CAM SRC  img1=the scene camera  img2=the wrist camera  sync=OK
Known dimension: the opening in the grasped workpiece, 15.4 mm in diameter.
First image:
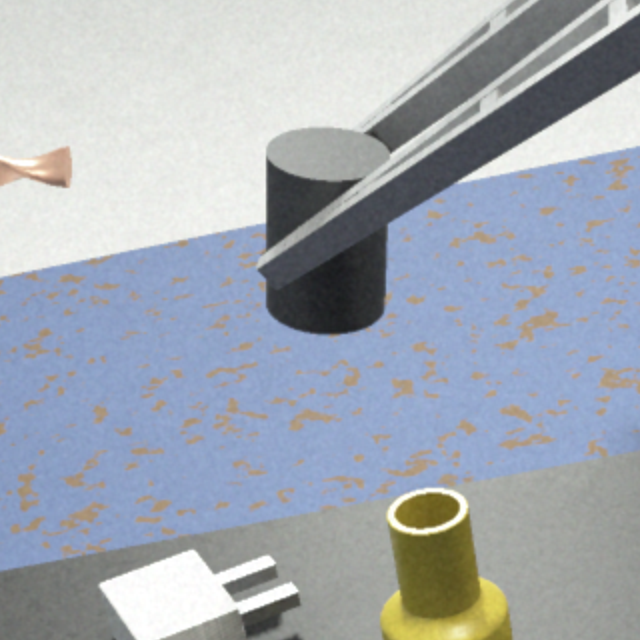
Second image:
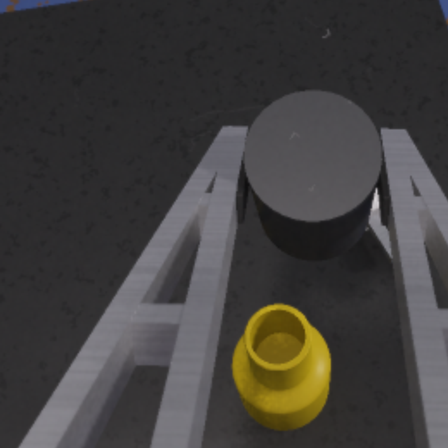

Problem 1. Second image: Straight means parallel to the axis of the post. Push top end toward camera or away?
away

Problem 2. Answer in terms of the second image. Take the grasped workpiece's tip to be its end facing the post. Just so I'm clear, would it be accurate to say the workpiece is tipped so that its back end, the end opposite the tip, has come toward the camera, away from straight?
Yes

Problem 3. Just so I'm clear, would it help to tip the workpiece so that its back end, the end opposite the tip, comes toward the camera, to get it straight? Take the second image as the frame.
No

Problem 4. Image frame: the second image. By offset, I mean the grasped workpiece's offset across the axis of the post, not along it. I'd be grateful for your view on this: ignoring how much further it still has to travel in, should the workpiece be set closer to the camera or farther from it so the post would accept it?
closer

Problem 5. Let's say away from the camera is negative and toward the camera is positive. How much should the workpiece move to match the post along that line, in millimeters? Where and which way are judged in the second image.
+12 mm

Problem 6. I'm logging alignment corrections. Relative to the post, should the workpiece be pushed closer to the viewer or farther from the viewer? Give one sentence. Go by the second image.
It should be pushed closer to the viewer.

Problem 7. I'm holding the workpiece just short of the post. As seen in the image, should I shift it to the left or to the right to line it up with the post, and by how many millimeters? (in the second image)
To the left, 9 mm

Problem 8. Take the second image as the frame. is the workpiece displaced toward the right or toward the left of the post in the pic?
toward the right
